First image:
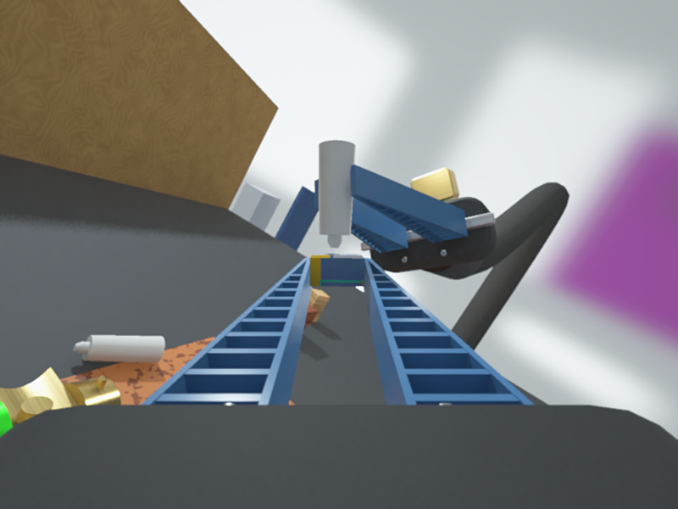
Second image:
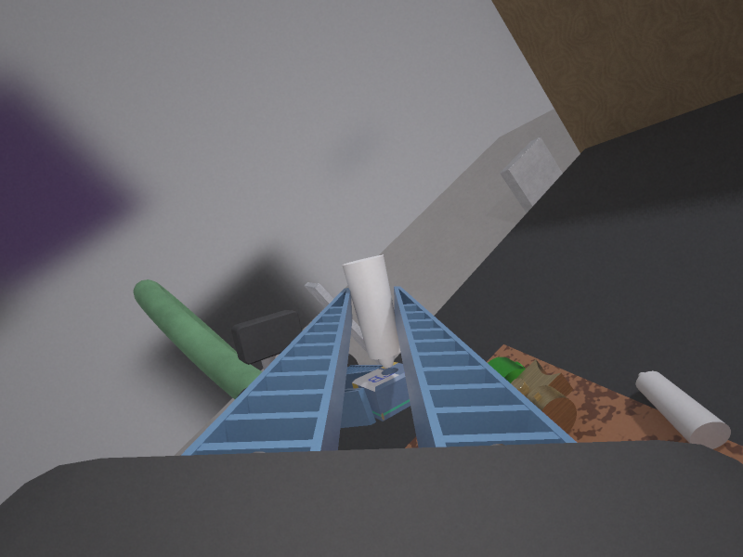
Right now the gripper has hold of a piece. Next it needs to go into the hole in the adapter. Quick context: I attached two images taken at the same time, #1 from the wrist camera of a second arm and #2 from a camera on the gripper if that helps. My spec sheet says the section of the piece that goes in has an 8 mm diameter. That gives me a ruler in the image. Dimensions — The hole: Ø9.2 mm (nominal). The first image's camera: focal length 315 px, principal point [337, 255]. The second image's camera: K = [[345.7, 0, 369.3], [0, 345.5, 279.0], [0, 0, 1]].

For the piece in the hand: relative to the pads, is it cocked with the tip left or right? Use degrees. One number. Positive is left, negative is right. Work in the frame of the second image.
-11

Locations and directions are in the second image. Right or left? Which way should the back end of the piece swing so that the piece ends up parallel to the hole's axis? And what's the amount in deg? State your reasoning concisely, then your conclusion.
Tip at [388, 366]
50 mm back along its center line: [365, 270]
If it were straight, that would be at [364, 270]
The difference has a component of 0.3 px right
At about 2.03 px/mm, that's 0.3 / 2.03 = 0.1 mm
Its back end leans asin(0.1 / 50) = 0° that way
Final answer: 0°

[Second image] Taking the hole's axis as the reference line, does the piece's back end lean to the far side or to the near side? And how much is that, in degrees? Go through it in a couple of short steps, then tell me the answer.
If it were straight, the piece would be seen about 72° from end-on
It's seen about 69° from end-on
Its back end leans 72 - 69 = 3° to the near side, so its tip points to the far side
Final answer: near side, 3°

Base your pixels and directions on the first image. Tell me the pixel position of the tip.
[334, 247]

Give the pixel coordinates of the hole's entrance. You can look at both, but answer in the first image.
[332, 254]

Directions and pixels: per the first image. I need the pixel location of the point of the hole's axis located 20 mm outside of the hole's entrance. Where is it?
[333, 217]

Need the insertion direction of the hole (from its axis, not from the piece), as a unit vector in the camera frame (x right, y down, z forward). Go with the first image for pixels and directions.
[-0.01, 1.00, 0.05]

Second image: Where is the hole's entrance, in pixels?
[389, 371]

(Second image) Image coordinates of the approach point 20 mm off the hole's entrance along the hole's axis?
[380, 333]

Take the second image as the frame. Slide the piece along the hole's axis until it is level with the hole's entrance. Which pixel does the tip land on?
[389, 372]

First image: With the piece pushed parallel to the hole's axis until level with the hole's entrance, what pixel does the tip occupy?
[334, 253]
